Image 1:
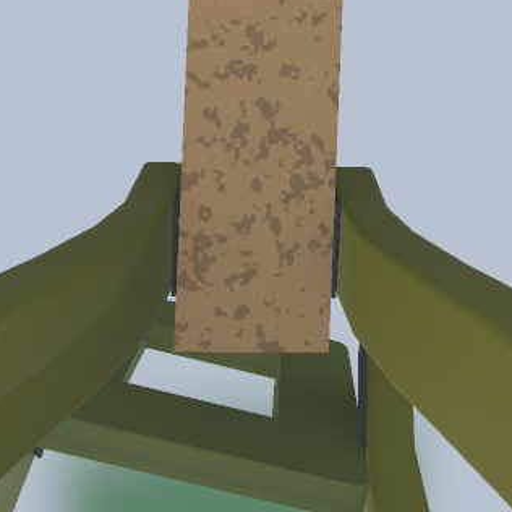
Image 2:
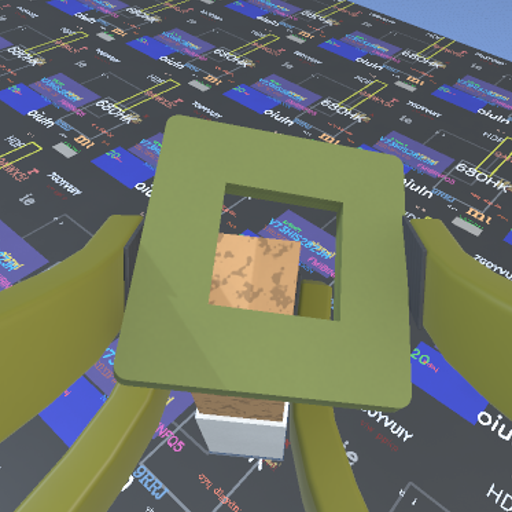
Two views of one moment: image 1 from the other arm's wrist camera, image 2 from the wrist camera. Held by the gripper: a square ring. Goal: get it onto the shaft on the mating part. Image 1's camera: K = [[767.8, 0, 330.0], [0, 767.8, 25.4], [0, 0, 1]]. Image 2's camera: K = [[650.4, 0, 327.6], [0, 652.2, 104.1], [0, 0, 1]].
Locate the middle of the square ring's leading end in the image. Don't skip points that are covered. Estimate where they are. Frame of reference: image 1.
[209, 366]
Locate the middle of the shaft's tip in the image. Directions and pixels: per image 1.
[253, 323]
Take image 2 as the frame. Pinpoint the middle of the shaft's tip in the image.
[238, 288]
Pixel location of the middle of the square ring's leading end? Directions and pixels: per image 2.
[275, 258]
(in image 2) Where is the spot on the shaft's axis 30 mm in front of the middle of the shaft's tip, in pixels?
[230, 214]
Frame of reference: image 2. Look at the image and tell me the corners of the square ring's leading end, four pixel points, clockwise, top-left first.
[166, 124], [395, 166], [402, 414], [109, 384]
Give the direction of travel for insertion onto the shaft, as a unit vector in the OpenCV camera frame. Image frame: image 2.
[-0.07, 0.59, 0.80]
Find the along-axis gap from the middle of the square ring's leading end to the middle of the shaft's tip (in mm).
7.8
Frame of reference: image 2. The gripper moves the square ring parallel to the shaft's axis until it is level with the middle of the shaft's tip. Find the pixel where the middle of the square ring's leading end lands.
[275, 274]
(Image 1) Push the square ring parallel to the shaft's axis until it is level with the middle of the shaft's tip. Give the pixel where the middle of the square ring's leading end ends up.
[211, 315]
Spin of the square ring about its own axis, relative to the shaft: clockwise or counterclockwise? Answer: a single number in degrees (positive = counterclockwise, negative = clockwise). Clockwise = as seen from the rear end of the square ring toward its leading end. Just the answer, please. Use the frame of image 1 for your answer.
3
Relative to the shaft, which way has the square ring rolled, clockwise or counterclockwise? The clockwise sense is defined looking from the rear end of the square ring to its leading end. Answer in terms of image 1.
Counterclockwise
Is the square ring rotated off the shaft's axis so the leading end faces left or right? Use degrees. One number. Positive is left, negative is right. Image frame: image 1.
-12
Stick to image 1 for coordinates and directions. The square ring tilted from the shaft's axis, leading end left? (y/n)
No
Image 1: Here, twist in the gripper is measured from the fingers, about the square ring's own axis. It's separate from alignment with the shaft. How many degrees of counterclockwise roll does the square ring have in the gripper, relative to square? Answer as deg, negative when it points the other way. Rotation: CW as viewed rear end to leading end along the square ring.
-3
